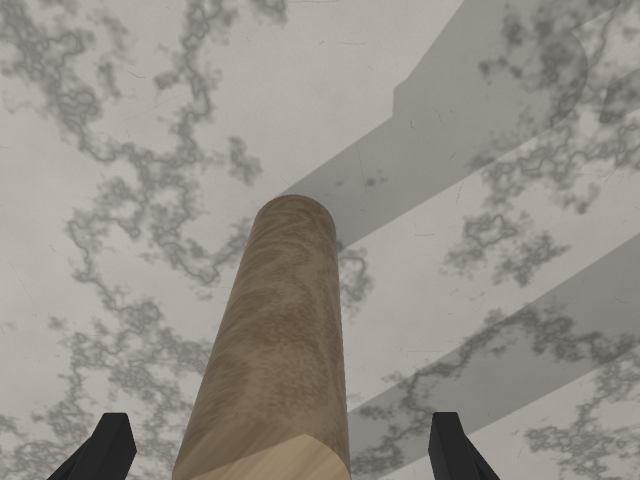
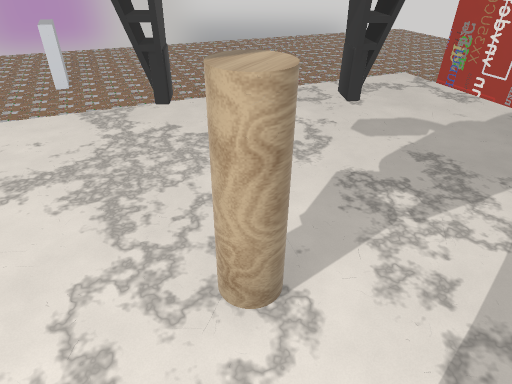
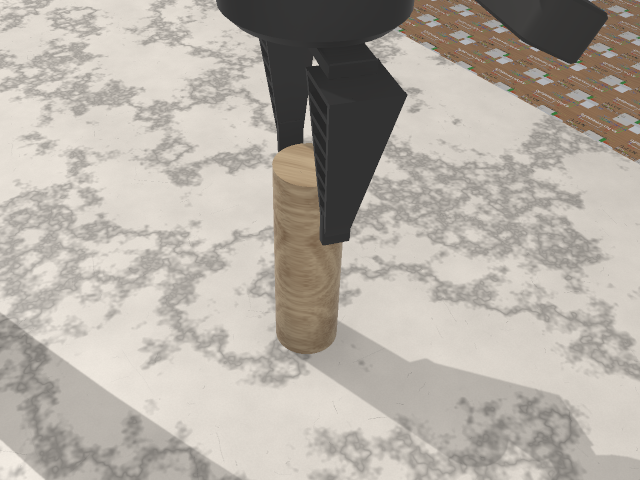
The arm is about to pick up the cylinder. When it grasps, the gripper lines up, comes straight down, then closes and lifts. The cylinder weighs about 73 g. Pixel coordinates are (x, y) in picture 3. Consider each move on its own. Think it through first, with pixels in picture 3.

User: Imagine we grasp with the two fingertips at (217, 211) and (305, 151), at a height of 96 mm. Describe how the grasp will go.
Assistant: Way in: clear.
Between the pads: nothing. They close 7 mm to the side of it.
Answer: The fingers miss it, and close on air.

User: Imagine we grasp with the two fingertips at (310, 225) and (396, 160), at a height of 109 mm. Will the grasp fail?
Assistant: Way in: clear.
The fingers overlap it by 10 mm from their tips.
They only catch its edge, so the first finger pushes it aside.
Answer: Yes.

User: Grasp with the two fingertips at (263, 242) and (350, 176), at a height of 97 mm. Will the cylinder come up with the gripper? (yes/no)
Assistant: Way in: clear.
The fingers overlap it by 22 mm from their tips.
Width at the pads: 36 mm
Once gripped, the pads press on it head-on.
Weight: about 73 g
Center of mass: (308, 256), 3 mm horizontally from the middle of where it's gripped
The pads can hold that.
Answer: yes
